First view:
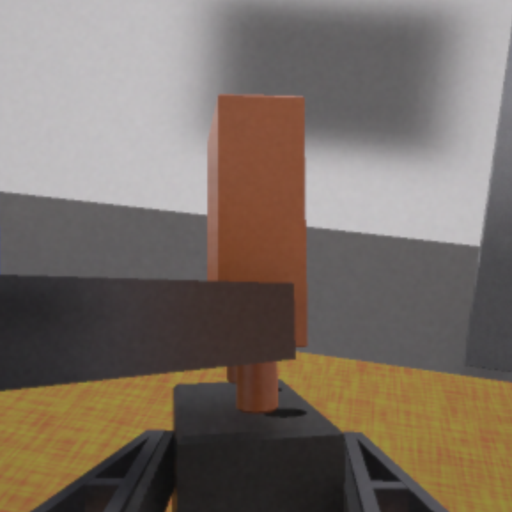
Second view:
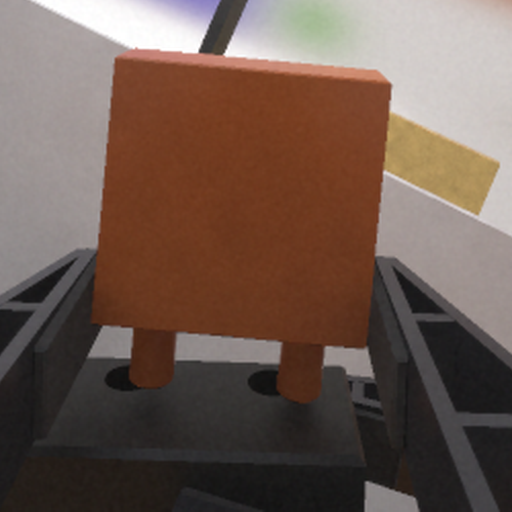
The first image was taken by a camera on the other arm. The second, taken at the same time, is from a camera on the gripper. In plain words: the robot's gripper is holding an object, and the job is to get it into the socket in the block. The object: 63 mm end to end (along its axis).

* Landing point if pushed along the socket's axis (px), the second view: (224, 398)
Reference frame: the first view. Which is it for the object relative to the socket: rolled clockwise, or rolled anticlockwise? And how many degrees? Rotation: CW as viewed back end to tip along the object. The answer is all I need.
Clockwise, 1°
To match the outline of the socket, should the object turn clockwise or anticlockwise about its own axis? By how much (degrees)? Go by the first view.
Anticlockwise, 1°
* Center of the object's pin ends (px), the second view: (224, 385)
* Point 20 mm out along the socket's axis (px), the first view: (272, 314)
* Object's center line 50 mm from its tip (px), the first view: (248, 175)
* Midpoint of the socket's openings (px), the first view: (273, 400)
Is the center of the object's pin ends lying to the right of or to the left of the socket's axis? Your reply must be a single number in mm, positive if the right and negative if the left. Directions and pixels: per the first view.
-5
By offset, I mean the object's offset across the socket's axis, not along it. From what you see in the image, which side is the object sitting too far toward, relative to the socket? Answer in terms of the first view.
The left
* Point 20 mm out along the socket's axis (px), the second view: (205, 282)
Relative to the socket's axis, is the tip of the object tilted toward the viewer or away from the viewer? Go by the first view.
Away
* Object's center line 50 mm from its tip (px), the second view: (249, 130)
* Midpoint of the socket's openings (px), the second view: (200, 380)
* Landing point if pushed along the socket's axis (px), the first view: (249, 405)
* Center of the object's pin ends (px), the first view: (249, 393)
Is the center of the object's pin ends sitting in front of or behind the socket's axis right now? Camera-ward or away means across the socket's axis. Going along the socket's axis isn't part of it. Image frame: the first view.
In front
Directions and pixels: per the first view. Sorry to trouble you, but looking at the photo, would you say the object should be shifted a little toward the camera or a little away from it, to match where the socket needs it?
away
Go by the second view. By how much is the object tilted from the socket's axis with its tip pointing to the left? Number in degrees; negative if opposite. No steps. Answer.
2
